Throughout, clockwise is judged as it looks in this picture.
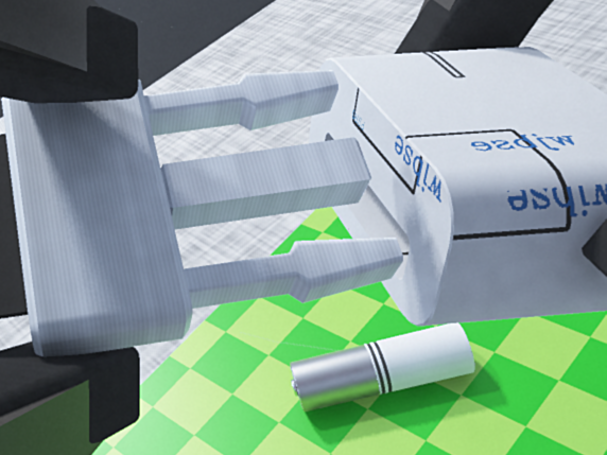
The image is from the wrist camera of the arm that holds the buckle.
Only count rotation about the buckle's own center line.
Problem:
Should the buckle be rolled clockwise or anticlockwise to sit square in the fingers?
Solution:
clockwise

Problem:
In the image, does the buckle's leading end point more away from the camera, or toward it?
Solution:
away

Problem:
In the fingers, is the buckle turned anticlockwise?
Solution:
yes
